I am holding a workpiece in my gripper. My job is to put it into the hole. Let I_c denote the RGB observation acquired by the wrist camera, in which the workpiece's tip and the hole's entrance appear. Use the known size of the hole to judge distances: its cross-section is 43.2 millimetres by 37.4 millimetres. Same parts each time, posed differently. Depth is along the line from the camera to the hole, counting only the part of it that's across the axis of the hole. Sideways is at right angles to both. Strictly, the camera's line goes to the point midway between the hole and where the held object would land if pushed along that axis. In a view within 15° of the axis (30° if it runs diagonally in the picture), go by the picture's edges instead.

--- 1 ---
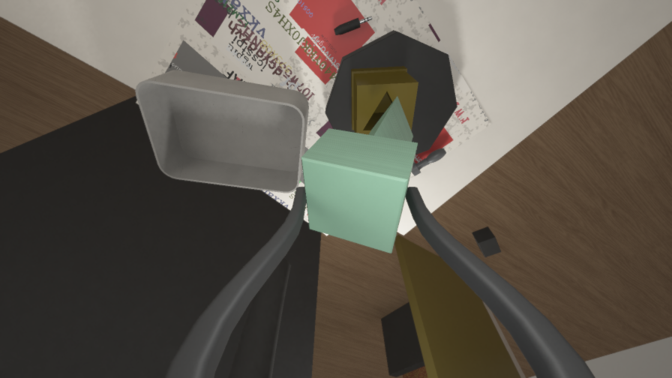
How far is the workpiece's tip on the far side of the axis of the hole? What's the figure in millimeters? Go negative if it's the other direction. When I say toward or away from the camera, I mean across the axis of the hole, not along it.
-1

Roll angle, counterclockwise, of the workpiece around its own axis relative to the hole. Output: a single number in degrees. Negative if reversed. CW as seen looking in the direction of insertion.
-3

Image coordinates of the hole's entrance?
[385, 117]

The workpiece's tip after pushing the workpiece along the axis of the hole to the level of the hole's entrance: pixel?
[389, 114]

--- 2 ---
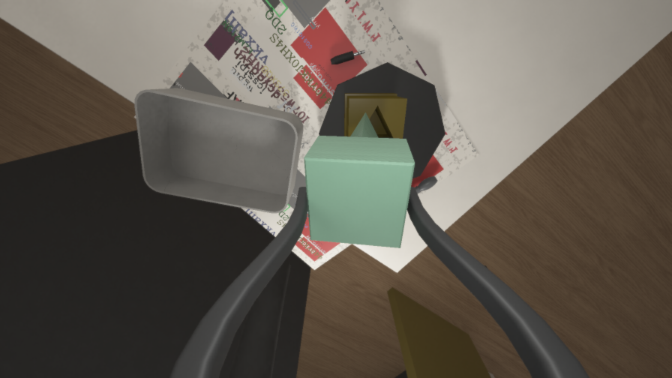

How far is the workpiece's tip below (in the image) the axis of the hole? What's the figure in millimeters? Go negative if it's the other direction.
2

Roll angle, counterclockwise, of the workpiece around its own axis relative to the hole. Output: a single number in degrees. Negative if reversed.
0

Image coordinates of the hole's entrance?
[375, 131]

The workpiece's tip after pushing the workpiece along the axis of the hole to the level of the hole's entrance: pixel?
[363, 133]

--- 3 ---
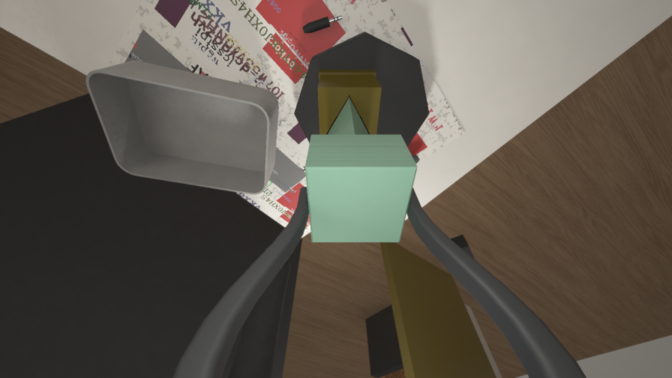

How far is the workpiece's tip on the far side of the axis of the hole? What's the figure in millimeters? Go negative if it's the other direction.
0

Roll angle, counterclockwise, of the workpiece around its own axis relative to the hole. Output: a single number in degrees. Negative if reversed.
0

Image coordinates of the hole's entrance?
[348, 122]

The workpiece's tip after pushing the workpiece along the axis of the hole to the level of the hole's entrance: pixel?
[348, 122]
